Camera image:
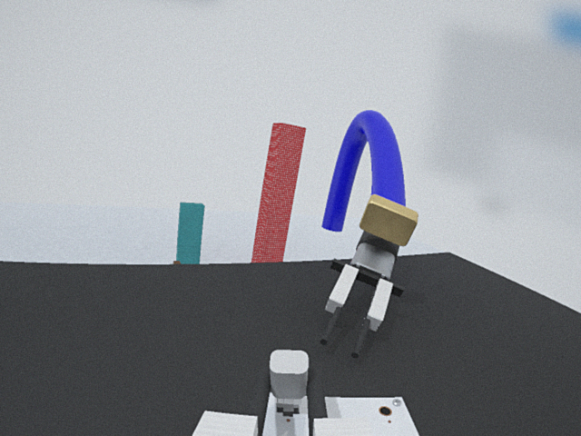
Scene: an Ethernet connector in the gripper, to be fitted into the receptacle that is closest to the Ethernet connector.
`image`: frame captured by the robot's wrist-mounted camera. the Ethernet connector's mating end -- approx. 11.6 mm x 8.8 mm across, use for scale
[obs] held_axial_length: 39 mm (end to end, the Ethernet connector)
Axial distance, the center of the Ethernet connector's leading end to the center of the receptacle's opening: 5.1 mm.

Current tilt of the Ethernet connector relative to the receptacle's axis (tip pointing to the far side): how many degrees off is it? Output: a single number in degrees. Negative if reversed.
17

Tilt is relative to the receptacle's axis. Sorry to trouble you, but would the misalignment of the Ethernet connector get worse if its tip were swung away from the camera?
Yes

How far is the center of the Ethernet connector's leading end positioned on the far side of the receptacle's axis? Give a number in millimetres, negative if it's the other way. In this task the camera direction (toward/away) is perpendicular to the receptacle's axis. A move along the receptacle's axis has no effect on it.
0
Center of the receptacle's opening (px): (287, 408)
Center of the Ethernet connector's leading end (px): (289, 402)
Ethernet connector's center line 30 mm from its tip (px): (289, 372)
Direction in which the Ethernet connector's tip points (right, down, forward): [-0.01, 0.87, 0.50]
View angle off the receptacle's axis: 43°
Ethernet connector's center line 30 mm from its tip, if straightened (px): (299, 359)
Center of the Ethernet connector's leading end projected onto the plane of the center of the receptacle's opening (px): (287, 408)
